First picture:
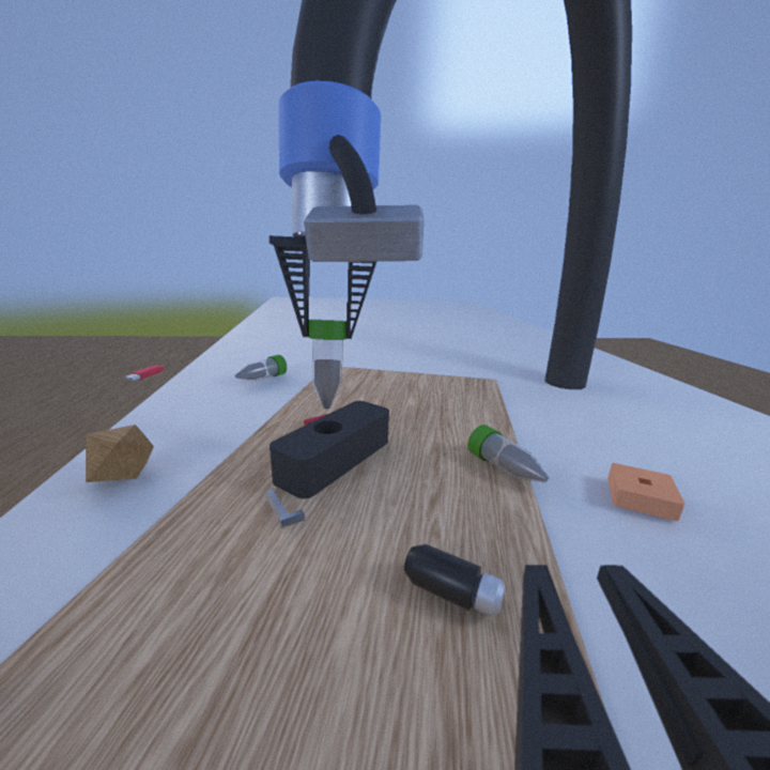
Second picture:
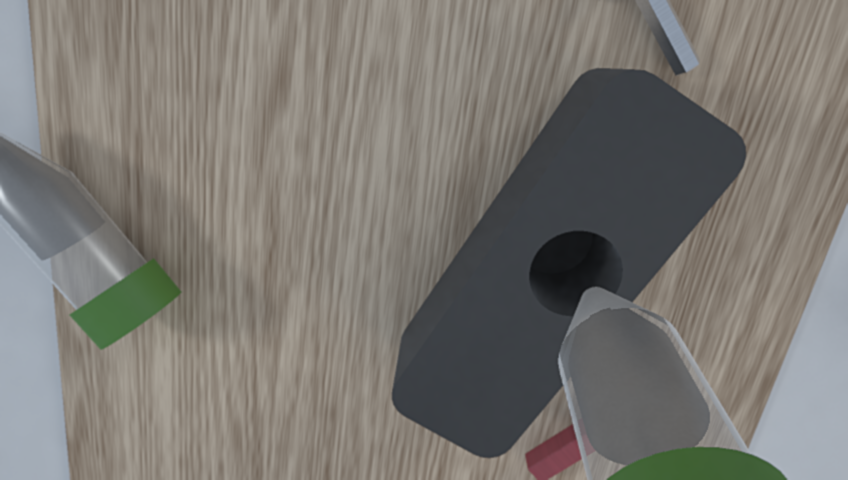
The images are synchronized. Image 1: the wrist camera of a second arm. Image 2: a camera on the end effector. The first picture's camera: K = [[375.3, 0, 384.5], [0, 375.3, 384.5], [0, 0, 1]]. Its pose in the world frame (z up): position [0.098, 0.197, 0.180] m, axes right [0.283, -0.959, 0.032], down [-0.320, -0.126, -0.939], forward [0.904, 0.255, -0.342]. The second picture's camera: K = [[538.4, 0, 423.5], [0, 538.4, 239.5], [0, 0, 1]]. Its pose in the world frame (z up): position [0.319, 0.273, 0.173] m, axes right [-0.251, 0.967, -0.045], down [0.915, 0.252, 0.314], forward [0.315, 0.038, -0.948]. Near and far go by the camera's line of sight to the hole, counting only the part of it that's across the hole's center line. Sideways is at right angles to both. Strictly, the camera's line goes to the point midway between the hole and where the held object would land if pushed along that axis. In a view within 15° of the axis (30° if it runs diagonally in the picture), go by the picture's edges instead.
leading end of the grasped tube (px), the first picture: (326, 408)
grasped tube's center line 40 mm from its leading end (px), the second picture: (646, 422)
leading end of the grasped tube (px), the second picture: (594, 298)
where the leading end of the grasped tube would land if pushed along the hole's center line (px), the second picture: (578, 271)
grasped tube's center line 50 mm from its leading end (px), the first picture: (327, 349)
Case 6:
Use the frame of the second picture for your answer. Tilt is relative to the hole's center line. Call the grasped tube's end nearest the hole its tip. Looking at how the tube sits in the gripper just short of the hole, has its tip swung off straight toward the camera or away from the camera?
Its tip has swung 7° toward the camera.
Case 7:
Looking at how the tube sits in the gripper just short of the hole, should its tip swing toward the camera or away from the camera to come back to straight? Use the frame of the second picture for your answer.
Its tip should swing 7° away from the camera.
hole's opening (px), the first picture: (328, 427)
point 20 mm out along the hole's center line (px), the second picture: (594, 305)
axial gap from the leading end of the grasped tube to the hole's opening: 17 mm
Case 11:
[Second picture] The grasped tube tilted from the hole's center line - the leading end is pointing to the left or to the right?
right
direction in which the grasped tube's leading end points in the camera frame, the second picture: [0.05, -0.46, 0.89]
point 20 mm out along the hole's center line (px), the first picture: (327, 405)
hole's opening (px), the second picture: (575, 274)
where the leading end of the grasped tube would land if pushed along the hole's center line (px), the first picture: (327, 427)
